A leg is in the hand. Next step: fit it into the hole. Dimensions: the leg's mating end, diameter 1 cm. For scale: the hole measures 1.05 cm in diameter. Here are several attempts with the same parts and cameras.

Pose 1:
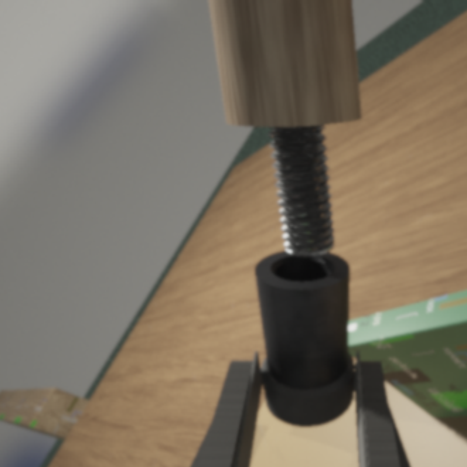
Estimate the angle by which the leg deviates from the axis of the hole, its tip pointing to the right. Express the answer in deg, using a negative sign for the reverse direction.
4

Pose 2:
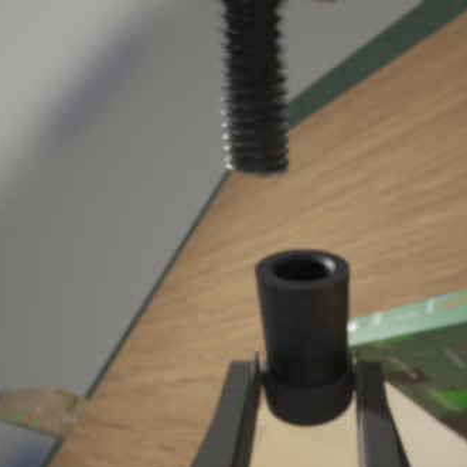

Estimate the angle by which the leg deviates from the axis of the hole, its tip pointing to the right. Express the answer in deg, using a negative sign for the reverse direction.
-4

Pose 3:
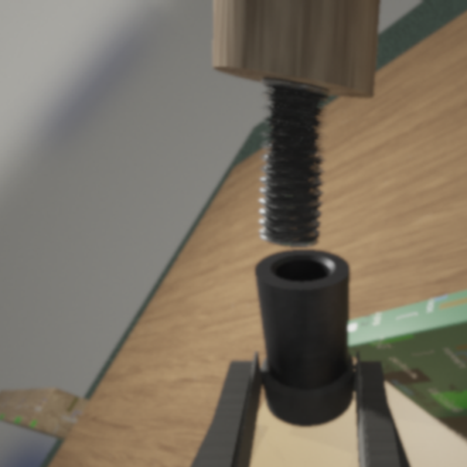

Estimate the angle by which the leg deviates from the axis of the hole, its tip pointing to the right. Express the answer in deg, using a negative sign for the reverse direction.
-6

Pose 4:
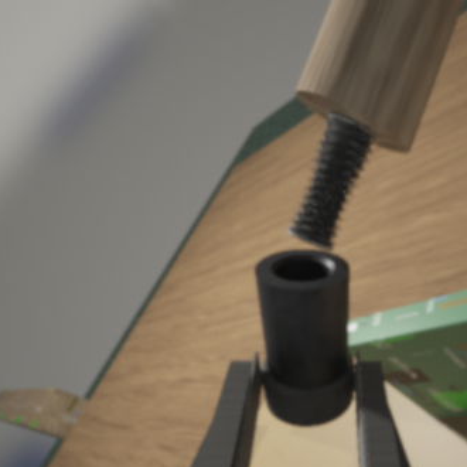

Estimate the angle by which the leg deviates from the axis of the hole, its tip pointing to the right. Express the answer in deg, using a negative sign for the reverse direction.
-23
